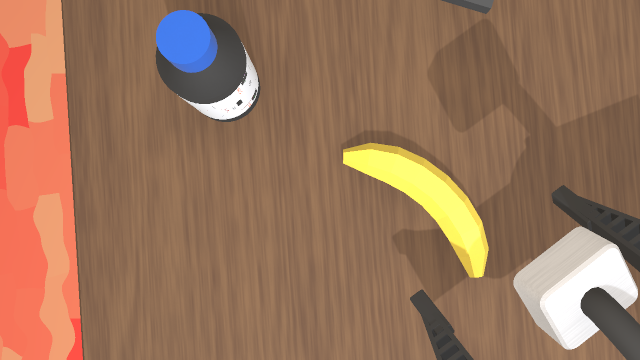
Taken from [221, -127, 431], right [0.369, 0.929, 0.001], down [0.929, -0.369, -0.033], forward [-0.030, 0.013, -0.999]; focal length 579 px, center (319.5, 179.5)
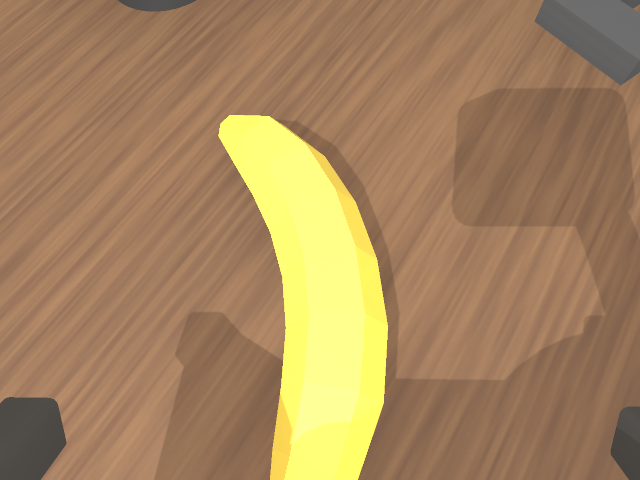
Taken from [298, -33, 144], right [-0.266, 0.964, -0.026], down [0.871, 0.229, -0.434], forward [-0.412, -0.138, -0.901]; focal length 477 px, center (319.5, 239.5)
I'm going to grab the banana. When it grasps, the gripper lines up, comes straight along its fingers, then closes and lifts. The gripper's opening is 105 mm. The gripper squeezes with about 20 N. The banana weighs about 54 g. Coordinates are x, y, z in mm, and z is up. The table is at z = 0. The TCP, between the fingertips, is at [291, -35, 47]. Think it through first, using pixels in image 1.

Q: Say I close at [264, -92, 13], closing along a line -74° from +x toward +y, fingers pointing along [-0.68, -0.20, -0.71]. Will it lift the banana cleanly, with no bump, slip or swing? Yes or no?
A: Open fingertips: [329, 281] and [444, 191]
Their height above the table: 13 mm
Way in: a finger hits the banana at [467, 209].
Answer: No
